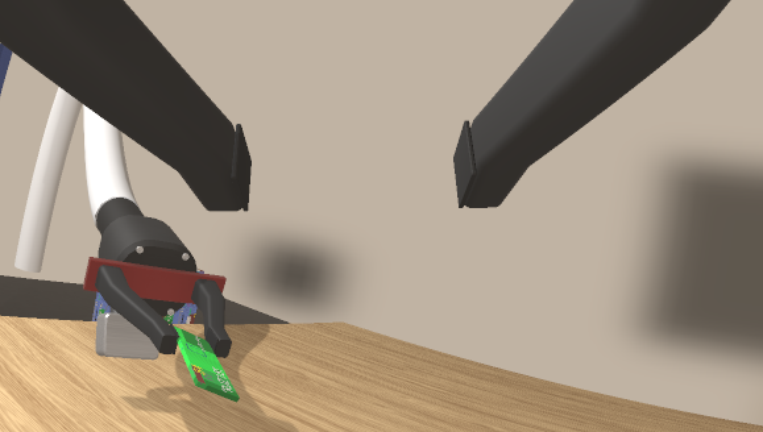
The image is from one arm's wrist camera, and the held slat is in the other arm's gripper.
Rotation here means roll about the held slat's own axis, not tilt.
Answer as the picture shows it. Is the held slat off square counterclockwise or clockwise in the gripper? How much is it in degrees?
17 degrees clockwise
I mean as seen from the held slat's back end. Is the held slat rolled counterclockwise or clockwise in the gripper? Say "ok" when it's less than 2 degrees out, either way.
Counterclockwise
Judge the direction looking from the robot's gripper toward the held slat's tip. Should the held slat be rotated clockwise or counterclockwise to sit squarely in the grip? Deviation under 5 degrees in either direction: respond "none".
Clockwise
